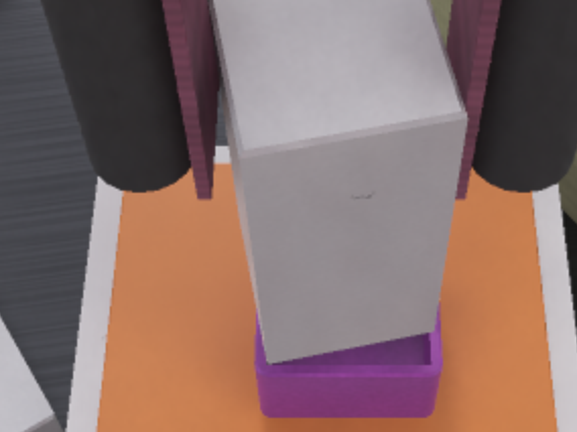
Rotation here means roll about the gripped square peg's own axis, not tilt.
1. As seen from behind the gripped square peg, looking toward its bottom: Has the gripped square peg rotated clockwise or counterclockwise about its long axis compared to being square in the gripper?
Counterclockwise
